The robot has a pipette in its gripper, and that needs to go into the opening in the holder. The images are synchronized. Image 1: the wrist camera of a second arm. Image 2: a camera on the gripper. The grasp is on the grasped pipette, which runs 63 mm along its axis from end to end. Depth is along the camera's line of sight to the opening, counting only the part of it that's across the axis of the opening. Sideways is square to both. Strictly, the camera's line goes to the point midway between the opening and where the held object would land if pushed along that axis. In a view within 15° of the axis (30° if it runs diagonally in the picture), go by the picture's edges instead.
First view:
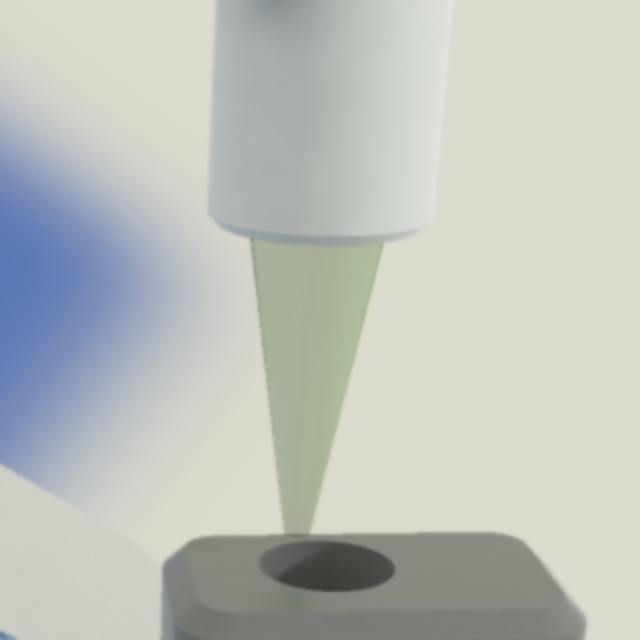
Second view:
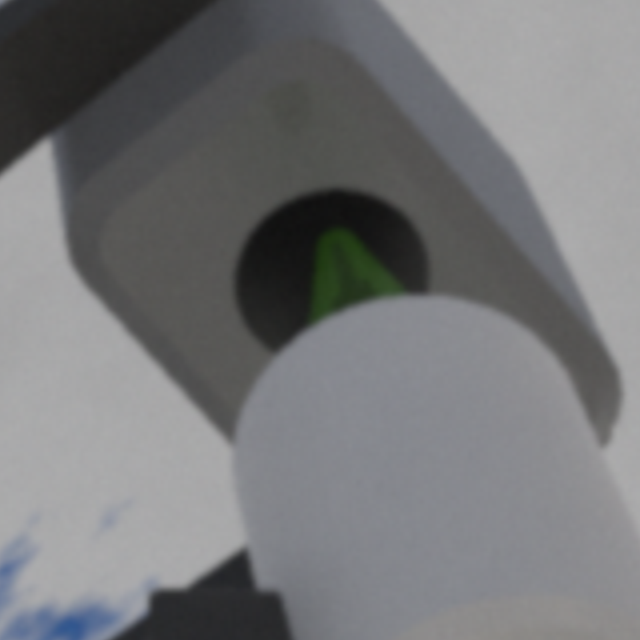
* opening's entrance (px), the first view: [326, 565]
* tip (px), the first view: [296, 532]
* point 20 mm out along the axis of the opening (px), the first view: [339, 351]
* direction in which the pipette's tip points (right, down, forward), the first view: [0.00, 0.92, 0.39]
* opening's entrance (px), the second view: [331, 279]
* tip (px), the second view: [337, 247]
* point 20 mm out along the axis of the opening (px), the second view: [375, 414]
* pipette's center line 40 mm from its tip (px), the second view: [439, 549]
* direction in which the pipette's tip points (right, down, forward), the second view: [0.02, -0.43, 0.90]
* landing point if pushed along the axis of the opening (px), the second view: [332, 232]
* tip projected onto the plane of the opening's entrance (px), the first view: [295, 557]
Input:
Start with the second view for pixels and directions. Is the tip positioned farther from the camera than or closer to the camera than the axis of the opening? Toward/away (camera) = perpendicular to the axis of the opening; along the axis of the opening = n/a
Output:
closer
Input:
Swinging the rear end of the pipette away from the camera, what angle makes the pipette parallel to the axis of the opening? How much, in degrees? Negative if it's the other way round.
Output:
-0.6
